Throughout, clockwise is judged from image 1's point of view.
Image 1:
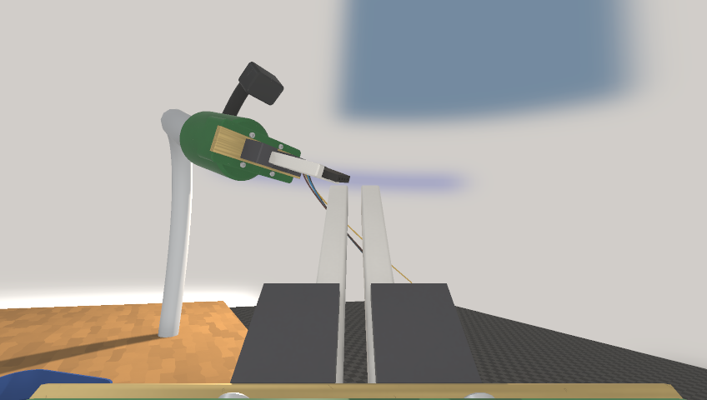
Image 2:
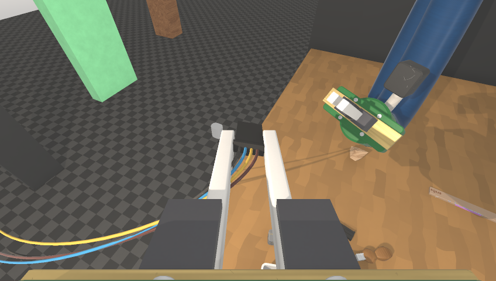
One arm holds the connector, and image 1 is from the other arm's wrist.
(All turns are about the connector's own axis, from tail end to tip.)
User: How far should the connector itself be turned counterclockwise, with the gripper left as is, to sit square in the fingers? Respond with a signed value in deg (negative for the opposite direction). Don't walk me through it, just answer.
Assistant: -9.7
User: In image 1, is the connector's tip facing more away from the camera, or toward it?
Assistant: Toward
